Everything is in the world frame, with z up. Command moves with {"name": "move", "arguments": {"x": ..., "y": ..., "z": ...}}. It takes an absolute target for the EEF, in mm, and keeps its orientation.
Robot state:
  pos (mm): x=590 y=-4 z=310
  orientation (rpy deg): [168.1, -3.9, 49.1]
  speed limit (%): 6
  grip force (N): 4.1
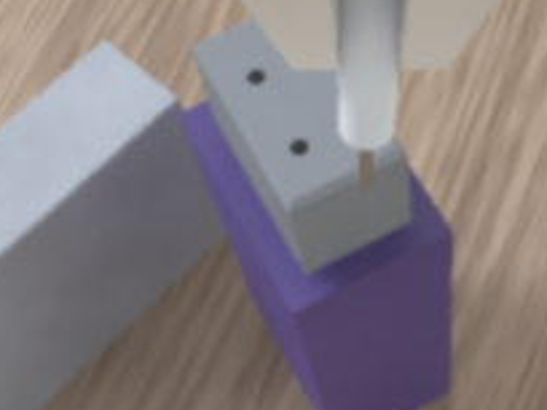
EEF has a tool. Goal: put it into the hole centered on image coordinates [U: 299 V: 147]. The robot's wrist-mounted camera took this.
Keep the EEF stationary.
{"name": "move", "arguments": {"x": 590, "y": -4, "z": 310}}

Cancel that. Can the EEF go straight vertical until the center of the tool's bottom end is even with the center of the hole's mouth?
{"name": "move", "arguments": {"x": 590, "y": -4, "z": 293}}

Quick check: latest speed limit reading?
6%
